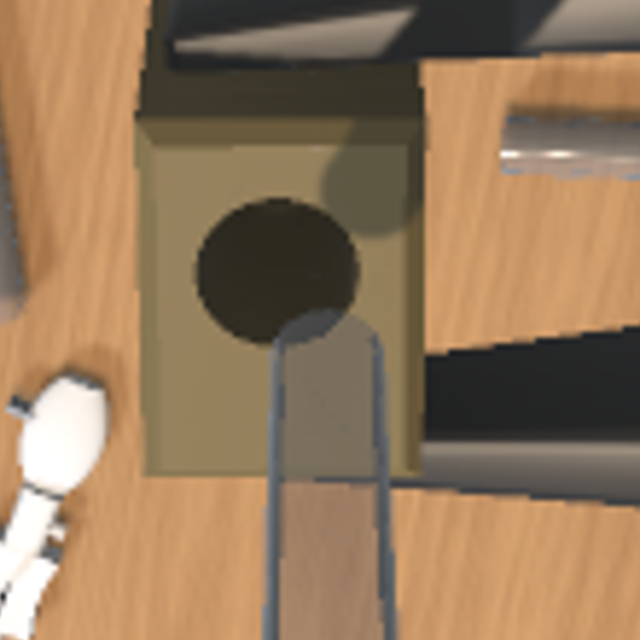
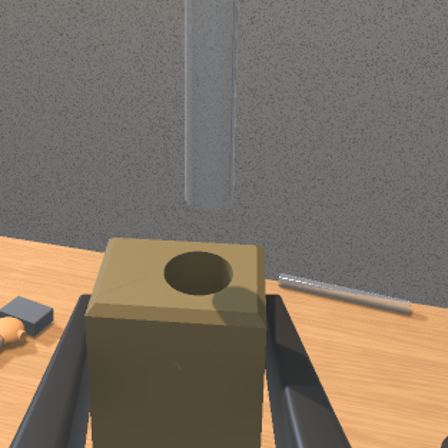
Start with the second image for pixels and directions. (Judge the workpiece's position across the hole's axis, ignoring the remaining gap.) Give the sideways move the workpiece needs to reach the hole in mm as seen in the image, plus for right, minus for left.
-2.2 mm
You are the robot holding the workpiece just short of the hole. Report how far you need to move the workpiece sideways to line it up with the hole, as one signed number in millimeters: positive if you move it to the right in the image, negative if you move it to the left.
-2.2 mm
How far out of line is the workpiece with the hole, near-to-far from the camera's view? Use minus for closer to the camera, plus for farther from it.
-4.6 mm
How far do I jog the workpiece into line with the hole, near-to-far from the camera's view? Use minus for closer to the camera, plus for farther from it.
+4.6 mm
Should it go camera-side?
No.
